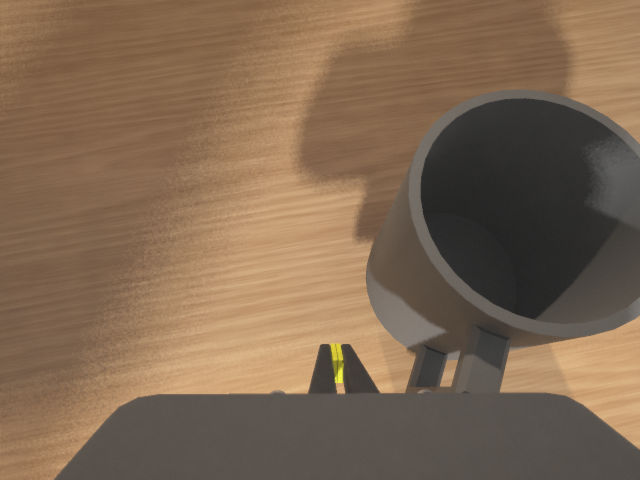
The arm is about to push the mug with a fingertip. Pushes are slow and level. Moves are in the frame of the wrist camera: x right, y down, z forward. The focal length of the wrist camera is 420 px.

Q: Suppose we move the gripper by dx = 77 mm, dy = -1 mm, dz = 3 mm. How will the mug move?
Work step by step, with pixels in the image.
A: The push goes from [335, 354] to [537, 349].
In the image, it goes mostly right.
The center of mass is at [469, 269]. Projected to the push's height, it's at [475, 264].
The push's line passes below the center of mass.
Pushing right, below the center of mass, turns it counterclockwise.
Answer: It slides, and turns counterclockwise by about 45° (seen from above).
